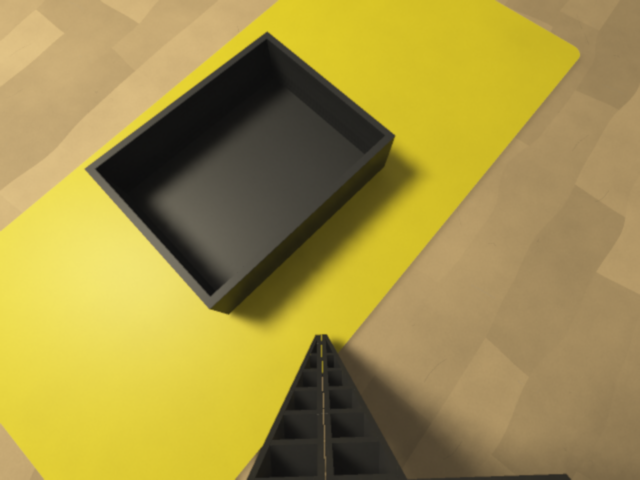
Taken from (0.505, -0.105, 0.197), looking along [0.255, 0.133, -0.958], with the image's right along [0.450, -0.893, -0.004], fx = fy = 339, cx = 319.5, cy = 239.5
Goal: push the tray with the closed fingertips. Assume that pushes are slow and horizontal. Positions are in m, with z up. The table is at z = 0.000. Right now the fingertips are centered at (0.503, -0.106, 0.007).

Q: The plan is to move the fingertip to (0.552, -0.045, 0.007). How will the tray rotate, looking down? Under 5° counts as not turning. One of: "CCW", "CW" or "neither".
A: neither

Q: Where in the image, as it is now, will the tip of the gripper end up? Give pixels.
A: (267, 221)

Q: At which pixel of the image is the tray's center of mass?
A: (250, 172)

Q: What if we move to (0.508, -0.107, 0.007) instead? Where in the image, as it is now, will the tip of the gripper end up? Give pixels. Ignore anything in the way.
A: (327, 339)
